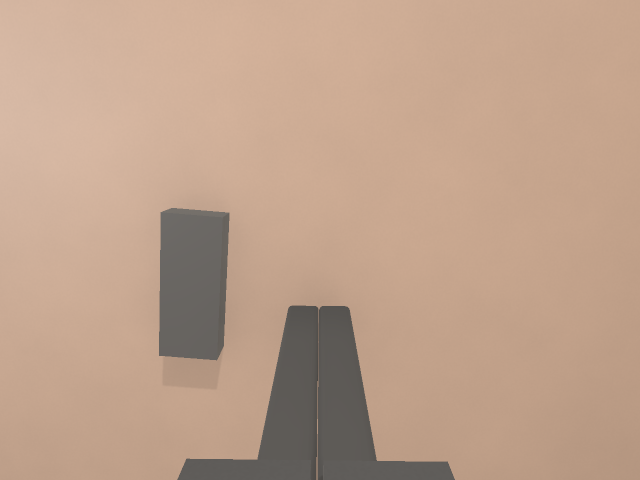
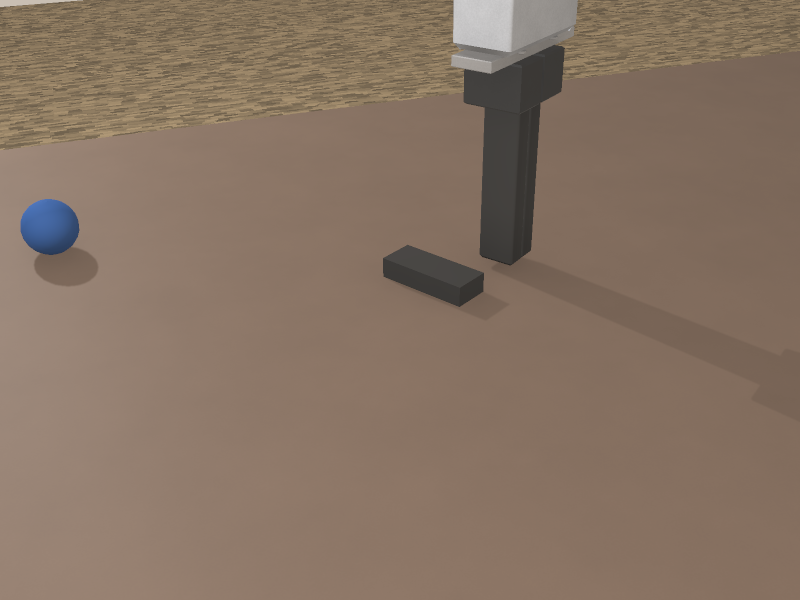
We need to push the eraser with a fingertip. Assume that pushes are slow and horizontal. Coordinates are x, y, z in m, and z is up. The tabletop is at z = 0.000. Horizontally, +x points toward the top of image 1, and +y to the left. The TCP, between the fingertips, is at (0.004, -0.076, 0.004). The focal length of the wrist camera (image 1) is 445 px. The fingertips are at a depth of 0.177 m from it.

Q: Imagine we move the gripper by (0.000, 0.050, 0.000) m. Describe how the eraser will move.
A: It slides, and turns clockwise by about 40° (seen from above).
